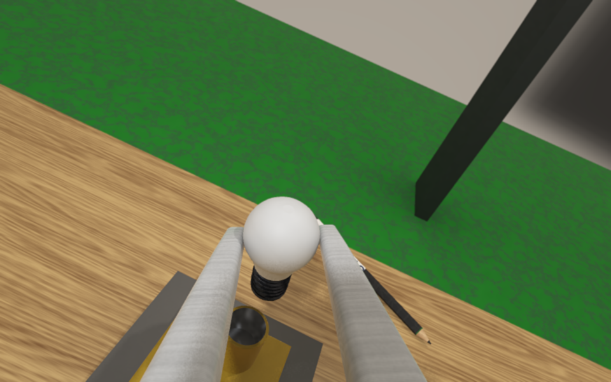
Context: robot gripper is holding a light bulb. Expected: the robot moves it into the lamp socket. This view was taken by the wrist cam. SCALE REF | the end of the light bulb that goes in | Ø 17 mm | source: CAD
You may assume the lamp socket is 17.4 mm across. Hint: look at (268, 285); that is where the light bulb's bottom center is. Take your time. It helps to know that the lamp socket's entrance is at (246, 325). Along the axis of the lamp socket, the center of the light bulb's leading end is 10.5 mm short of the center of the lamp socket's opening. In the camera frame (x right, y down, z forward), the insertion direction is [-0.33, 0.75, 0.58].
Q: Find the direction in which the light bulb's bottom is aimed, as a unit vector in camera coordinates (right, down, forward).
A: [-0.21, 0.71, 0.67]
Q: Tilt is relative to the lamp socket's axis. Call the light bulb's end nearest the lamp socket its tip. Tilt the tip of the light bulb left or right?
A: Left
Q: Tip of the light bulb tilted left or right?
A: Right
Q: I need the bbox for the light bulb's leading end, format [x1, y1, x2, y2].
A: [251, 270, 285, 300]
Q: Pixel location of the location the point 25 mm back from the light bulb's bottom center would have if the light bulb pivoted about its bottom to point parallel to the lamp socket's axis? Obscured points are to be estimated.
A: (285, 248)
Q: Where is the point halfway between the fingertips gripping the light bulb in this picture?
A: (281, 232)
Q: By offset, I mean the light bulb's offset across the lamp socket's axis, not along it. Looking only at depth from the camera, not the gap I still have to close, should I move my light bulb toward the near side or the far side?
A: Toward the near side.
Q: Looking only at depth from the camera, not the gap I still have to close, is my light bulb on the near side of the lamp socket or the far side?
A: It's on the far side.
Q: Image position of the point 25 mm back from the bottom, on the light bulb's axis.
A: (277, 251)
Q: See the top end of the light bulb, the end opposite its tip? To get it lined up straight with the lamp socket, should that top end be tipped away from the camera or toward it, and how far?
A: Away from the camera, 7.2 degrees.
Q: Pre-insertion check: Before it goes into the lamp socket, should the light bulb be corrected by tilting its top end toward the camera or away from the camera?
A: Its top end should be tilted 7.2° away from the camera.
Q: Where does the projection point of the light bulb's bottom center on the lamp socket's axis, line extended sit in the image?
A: (252, 312)
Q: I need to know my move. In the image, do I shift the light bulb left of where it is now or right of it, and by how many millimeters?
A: Left of it, 2 mm
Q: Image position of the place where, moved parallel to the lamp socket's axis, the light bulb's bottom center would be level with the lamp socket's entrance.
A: (262, 298)
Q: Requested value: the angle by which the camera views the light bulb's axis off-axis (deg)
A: 32.5
